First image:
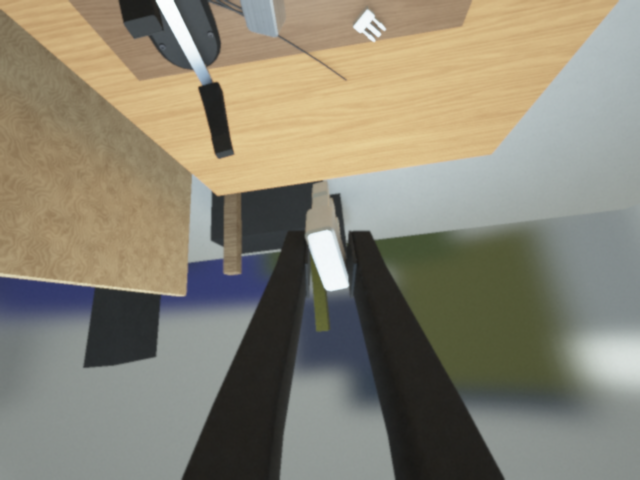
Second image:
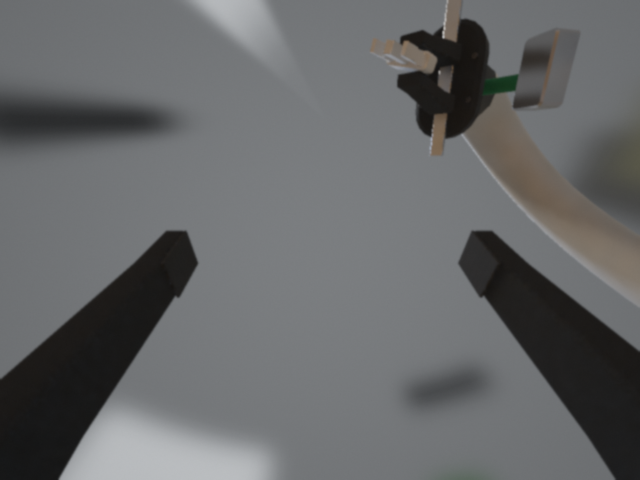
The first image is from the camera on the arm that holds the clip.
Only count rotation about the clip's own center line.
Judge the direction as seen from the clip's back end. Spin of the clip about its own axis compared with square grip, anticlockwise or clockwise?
Anticlockwise
